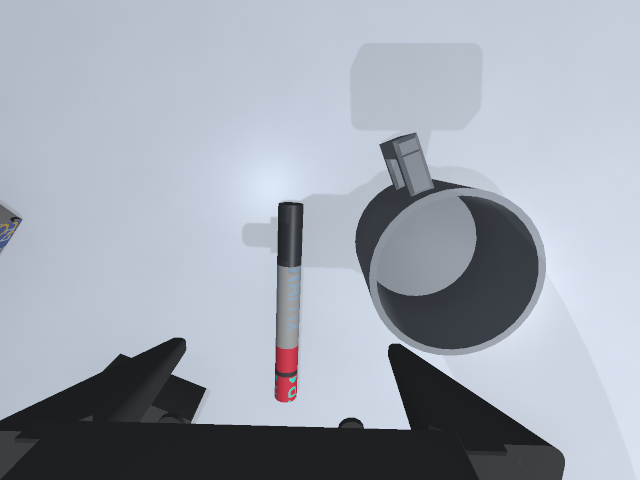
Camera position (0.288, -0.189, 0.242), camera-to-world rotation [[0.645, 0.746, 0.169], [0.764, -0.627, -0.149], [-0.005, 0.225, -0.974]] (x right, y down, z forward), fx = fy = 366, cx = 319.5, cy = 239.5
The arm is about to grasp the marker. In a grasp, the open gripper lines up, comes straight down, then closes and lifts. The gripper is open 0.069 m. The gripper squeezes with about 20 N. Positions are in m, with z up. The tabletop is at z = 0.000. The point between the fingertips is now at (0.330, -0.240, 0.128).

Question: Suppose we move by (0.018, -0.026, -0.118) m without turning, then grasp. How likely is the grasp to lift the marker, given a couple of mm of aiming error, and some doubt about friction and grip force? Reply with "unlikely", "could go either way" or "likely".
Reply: could go either way

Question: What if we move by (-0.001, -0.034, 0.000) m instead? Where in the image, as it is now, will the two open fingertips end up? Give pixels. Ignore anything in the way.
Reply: (116, 400) and (311, 405)

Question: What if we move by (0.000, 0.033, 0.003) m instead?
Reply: (255, 289) and (471, 295)
